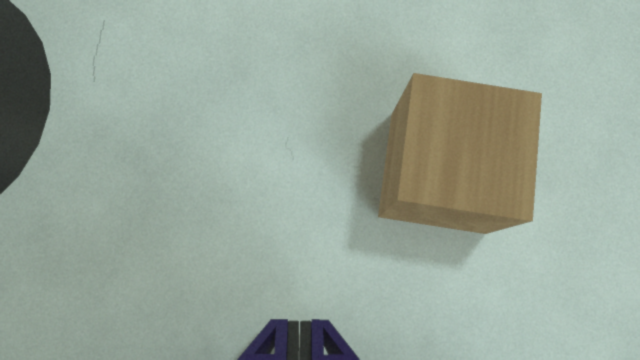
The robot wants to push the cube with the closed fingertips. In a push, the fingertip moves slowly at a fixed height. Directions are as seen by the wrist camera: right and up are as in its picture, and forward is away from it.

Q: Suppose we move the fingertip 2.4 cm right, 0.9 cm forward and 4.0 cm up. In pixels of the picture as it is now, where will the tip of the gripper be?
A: [405, 145]

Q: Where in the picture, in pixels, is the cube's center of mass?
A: [452, 160]

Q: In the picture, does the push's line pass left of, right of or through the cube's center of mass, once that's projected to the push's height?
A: Left of it

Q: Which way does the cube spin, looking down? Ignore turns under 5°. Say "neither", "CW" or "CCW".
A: CW

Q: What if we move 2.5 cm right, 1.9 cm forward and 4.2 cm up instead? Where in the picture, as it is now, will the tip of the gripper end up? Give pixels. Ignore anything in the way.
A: [401, 140]
